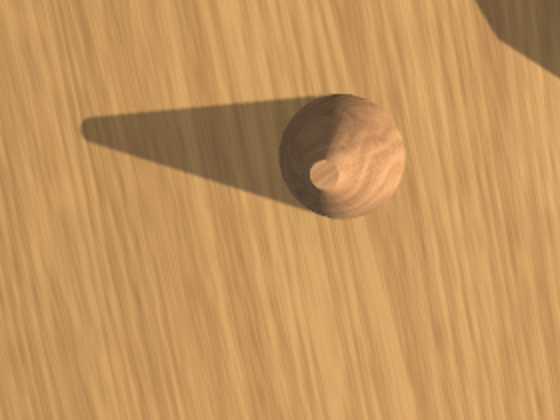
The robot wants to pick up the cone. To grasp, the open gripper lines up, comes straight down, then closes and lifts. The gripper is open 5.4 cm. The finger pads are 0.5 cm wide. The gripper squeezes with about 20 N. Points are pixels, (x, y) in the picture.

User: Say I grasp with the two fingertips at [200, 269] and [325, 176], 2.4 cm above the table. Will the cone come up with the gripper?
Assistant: No.
